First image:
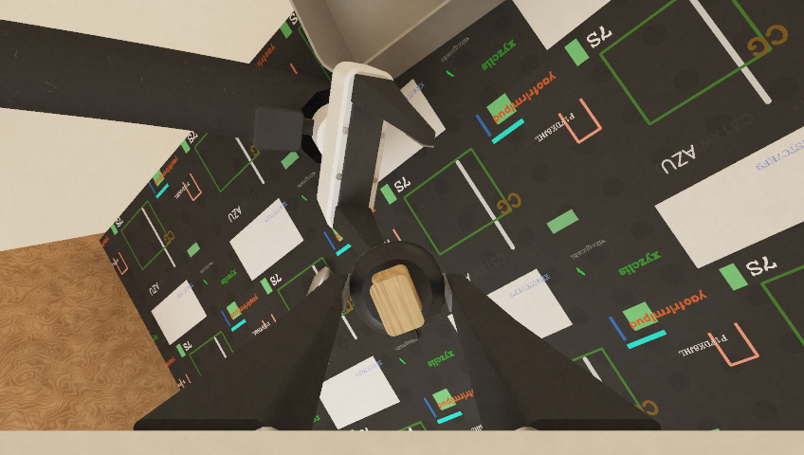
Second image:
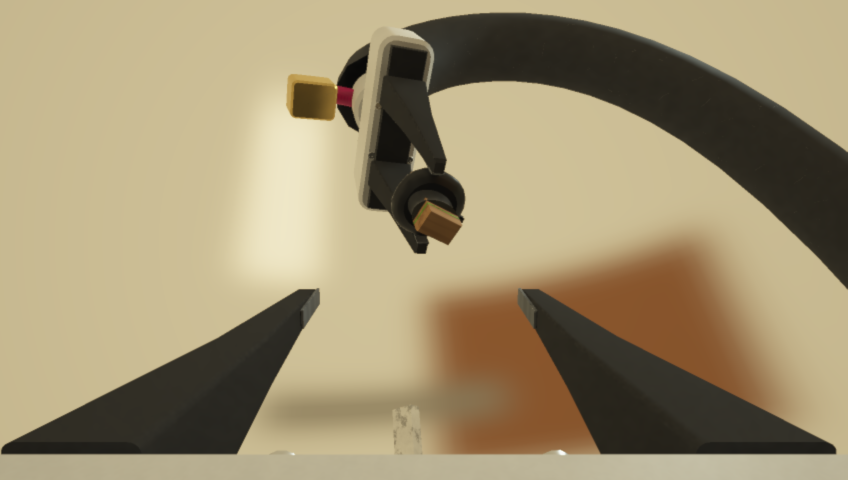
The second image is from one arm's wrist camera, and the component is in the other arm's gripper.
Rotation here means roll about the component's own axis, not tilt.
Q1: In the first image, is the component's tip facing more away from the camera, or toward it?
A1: away
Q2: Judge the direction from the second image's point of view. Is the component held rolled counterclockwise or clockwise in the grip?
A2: clockwise
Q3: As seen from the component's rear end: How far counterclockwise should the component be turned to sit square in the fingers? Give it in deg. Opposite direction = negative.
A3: -22
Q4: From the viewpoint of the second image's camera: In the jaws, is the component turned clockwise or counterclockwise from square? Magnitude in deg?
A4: clockwise, 22°
